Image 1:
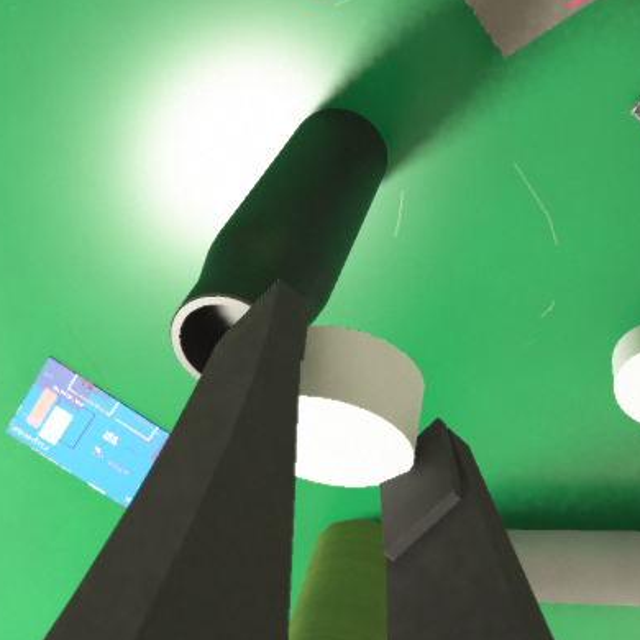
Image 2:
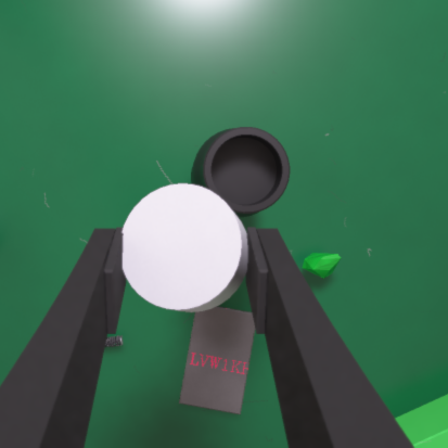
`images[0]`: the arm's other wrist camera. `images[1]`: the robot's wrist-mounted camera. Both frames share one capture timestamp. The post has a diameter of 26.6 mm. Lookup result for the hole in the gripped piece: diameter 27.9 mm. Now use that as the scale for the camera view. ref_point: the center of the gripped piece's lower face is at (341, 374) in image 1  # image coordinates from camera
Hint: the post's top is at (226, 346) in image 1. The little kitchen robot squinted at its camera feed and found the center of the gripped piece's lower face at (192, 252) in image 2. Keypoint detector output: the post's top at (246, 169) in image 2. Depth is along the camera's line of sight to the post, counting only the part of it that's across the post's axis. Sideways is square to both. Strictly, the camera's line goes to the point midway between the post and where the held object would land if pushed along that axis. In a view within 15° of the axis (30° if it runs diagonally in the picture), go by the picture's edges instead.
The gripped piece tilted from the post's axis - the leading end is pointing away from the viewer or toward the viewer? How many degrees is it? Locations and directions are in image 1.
17.9 degrees toward

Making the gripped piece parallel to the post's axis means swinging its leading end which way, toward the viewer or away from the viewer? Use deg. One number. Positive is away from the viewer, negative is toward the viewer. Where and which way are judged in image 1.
17.9

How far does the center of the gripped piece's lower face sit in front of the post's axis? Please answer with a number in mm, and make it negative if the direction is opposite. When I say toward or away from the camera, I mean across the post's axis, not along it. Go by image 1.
16.9

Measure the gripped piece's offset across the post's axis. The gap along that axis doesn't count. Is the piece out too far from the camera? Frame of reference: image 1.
No

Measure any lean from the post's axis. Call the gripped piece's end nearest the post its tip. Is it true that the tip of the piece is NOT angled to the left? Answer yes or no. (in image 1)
no

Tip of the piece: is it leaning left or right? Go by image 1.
Left.
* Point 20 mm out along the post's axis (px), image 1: (192, 405)
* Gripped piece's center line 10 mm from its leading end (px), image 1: (331, 419)
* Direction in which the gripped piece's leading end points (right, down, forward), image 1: [0.18, -0.74, 0.64]
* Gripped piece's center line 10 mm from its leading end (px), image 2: (183, 247)
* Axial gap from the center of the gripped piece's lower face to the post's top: 12.4 mm
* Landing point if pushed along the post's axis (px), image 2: (192, 248)
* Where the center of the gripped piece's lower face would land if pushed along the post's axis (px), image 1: (354, 338)

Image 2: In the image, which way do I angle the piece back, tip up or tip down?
Tip up

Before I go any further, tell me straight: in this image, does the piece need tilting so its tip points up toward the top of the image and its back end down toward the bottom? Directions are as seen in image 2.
Yes

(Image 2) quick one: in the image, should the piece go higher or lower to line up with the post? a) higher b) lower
a

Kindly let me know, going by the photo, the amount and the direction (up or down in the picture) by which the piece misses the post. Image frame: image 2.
Down, 23.8 mm
